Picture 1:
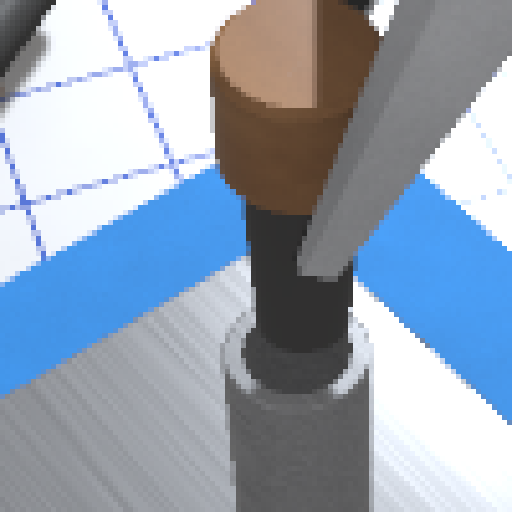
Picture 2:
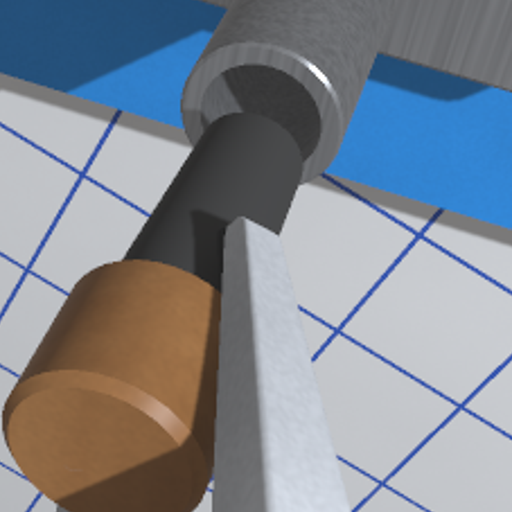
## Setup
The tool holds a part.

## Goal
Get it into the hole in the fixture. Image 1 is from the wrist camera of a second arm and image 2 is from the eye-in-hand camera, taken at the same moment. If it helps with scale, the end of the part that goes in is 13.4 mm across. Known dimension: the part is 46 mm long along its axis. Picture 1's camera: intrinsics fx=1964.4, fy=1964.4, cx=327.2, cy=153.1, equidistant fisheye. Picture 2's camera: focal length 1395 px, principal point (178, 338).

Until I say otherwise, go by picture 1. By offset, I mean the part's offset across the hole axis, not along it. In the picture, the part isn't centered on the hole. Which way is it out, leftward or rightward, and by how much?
Rightward, 1 mm
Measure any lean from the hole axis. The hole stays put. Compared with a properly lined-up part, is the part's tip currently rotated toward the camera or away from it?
The tip is rotated 2.7° away from the camera.
